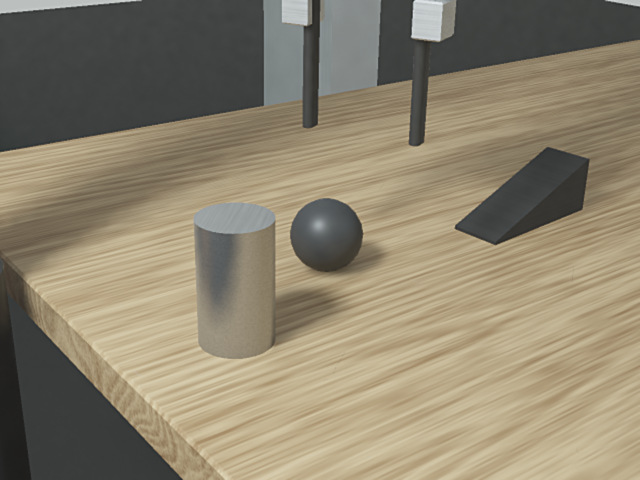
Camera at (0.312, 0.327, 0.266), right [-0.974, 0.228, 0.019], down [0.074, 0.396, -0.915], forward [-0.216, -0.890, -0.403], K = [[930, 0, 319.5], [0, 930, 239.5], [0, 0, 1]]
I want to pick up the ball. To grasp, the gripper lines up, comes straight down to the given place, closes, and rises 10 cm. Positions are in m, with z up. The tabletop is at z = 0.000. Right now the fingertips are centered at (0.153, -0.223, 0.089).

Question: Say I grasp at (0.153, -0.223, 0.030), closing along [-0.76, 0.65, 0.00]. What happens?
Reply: A finger catches its edge, and pushes it aside.
